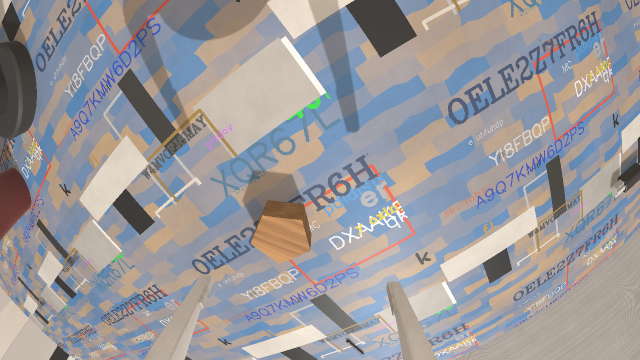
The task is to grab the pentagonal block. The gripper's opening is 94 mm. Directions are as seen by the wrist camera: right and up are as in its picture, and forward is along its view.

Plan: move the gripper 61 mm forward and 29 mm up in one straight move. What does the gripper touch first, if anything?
The table

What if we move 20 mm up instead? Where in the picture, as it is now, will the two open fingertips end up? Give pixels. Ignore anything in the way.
(210, 242) and (388, 248)
